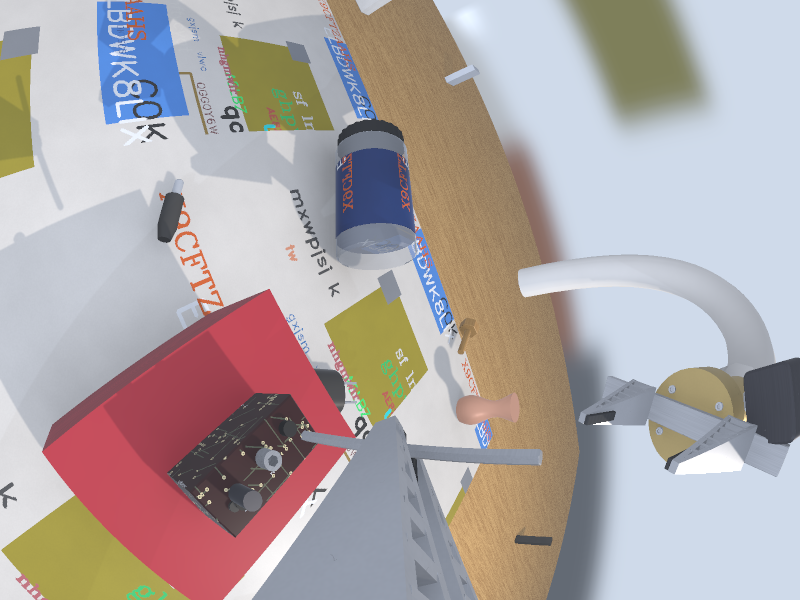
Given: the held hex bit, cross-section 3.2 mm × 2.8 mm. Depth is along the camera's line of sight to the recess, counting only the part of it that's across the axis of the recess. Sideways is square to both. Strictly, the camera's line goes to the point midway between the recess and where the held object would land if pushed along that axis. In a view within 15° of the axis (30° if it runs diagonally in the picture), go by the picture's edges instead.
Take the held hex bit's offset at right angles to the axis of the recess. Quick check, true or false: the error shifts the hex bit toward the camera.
False
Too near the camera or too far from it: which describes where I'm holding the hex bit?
Too far from it.
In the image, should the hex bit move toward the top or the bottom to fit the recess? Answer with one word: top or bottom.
bottom
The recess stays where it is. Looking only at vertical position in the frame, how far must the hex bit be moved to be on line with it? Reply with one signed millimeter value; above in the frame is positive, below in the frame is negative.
-9.2 mm
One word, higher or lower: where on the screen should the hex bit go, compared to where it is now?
lower
